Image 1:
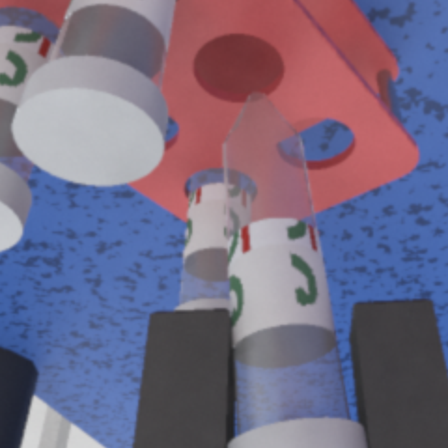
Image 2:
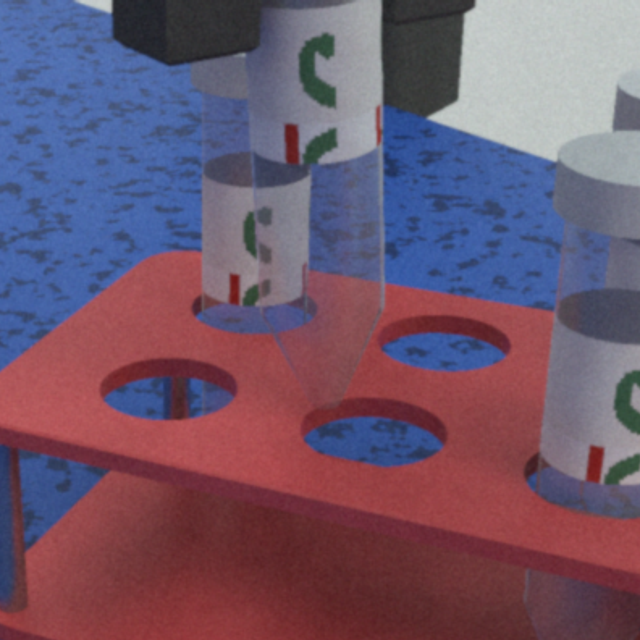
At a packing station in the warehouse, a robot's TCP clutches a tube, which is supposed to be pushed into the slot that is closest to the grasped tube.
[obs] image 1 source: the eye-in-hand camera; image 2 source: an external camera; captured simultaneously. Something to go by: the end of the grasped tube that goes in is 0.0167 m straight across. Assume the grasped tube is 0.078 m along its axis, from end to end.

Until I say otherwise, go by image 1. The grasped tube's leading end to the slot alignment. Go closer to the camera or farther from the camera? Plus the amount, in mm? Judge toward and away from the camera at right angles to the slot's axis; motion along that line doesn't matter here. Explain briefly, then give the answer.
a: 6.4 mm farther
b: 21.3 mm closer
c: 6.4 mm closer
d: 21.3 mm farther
Image 1: leading end at [257, 98], slot at [238, 70]
Image 2: leading end at [325, 402], slot at [373, 430]
Let g be the gap along the axis, d the offset away from image 1's camera, and s the offset to the right in image 1
s ≈ 4.1 mm
In image 1 it looks 6.3 mm out along the axis: 0.66 g + 0.75 d - 0.02 s = 6.3
In image 2 it looks 3.6 mm out along the axis: 0.88 g + 0.4 d - 0.26 s = 3.6
Solving: g = 2.4 mm, d = 6.4 mm
Answer: c
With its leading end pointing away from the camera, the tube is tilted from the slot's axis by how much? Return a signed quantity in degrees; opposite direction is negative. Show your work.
If it were straight, the tube would be seen about 44° from end-on
It's seen about 44° from end-on
Its rear end leans 44 - 44 = 0°
Answer: 0
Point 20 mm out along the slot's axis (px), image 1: [236, 136]
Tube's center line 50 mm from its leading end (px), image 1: [280, 301]
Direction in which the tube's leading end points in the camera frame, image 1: [-0.12, -0.73, 0.67]
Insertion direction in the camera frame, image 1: [-0.04, -0.74, 0.67]
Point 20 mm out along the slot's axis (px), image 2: [380, 297]
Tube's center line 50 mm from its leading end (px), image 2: [313, 52]
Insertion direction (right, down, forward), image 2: [0.02, 0.88, 0.48]
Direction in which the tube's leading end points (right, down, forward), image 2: [0.09, 0.86, 0.51]
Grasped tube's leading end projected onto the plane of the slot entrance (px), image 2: [324, 418]
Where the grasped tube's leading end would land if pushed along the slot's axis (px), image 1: [257, 91]
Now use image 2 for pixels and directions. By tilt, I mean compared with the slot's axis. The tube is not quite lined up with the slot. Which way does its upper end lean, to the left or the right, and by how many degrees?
To the left, 4°
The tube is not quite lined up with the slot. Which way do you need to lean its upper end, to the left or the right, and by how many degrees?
To the right, 4°
